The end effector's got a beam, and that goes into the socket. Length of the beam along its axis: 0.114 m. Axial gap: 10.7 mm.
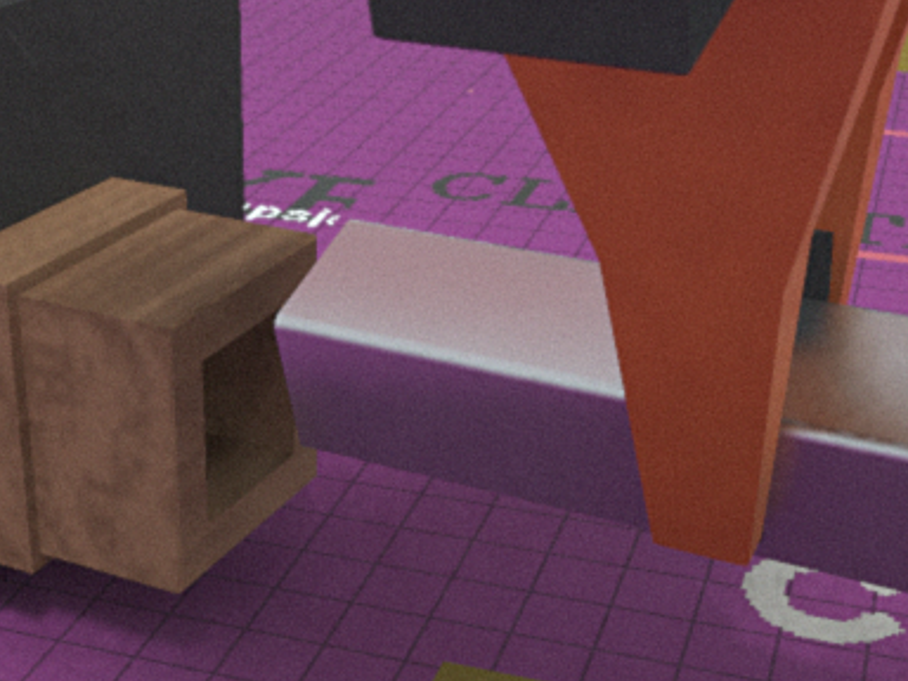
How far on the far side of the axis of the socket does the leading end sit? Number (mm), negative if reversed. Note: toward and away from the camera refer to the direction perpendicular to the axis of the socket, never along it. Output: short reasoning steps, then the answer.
Leading end at [327, 333], socket at [251, 410]
Gap along the axis ≈ 10.7 mm
Pushed straight in, it lands at [248, 317]
Its miss has a component of 23.0 px toward the camera
Scale that way ≈ 3.86 px/mm
Offset = 23.0 / 3.86 = 6.0 mm
Final answer: -6.0

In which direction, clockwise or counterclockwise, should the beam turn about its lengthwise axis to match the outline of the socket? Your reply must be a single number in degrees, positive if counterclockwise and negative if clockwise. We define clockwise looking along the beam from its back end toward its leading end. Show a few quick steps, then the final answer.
Across its leading end, its midline runs from [314, 265] to [339, 396]
Matched to the socket, that would run from [327, 252] to [327, 410]
So it's rolled about 19° counterclockwise
Final answer: -19

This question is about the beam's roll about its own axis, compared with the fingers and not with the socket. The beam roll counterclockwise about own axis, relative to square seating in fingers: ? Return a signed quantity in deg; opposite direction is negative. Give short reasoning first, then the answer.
Across its leading end, its midline runs from [314, 265] to [339, 396]
Square in the fingers, that would run from [314, 265] to [339, 396]
So it's rolled about 0°
Final answer: 0

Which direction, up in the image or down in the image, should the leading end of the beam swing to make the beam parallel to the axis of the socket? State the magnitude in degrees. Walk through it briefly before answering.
Leading end at [327, 333]
50 mm back along its center line: [750, 421]
If it were straight, that would be at [750, 421]
The difference has a component of 0.0 px up in the image
At about 9.66 px/mm, that's 0.0 / 9.66 = 0.0 mm
Its back end leans asin(0.0 / 50) = 0° that way
Final answer: 0°

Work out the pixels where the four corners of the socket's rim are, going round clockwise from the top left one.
[202, 361], [293, 299], [294, 453], [207, 525]

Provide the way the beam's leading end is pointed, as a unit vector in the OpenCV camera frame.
[-0.87, -0.23, 0.44]

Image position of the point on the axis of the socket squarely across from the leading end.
[327, 428]

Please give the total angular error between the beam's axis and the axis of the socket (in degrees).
0
